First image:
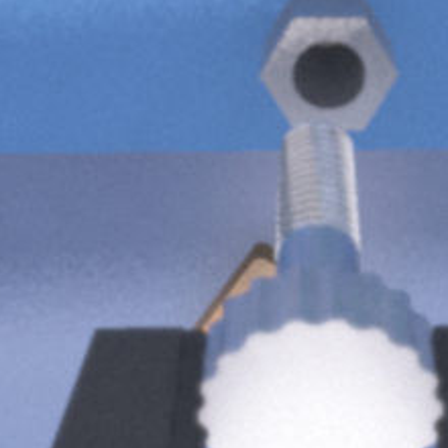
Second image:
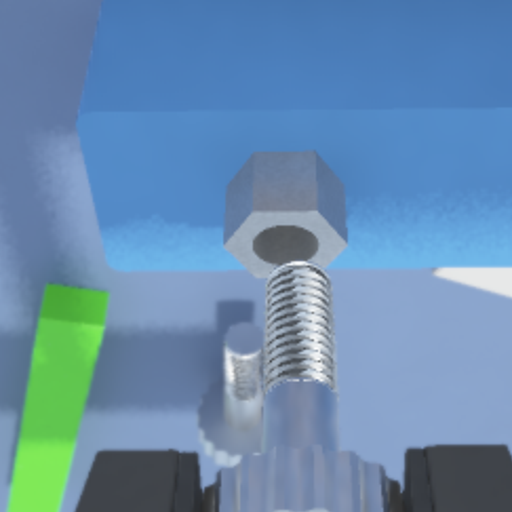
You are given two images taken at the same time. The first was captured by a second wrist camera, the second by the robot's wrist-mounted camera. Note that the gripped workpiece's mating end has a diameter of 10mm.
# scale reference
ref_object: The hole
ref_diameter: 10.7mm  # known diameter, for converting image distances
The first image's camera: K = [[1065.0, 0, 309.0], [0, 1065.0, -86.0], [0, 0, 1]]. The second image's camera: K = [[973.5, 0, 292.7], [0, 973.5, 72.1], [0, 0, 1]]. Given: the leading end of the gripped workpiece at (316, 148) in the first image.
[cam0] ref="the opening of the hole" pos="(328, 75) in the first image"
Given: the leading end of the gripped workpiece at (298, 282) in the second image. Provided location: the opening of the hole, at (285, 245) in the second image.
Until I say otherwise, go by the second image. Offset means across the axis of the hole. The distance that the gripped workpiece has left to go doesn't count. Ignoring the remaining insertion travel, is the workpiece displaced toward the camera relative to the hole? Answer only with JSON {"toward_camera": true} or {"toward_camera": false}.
{"toward_camera": true}

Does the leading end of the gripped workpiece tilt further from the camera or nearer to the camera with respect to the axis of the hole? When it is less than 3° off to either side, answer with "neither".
Further

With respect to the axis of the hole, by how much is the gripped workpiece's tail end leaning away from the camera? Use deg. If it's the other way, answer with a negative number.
-9
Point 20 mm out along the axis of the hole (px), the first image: (332, 138)
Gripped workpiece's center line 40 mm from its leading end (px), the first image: (320, 387)
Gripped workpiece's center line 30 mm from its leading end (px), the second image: (302, 464)
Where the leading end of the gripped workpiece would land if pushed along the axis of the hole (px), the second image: (297, 222)
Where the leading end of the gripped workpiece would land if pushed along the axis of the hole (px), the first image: (315, 112)
